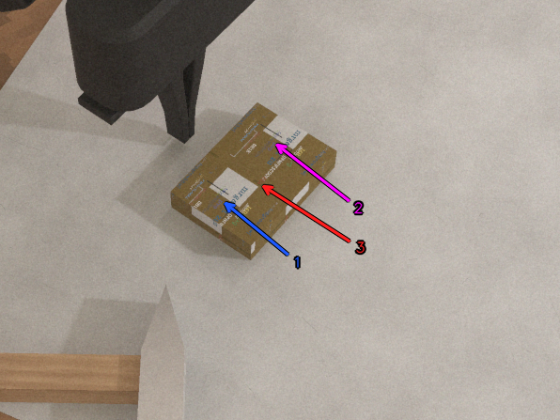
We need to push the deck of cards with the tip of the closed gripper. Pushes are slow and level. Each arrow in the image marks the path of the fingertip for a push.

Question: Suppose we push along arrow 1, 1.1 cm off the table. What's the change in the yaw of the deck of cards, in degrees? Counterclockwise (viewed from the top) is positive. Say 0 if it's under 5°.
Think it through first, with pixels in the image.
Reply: The push goes from (287, 254) to (225, 203).
In the image, it goes mostly left.
The center of mass is at (254, 179).
The push's line passes below the center of mass.
Pushing left, below the center of mass, turns it clockwise.
Answer: -31
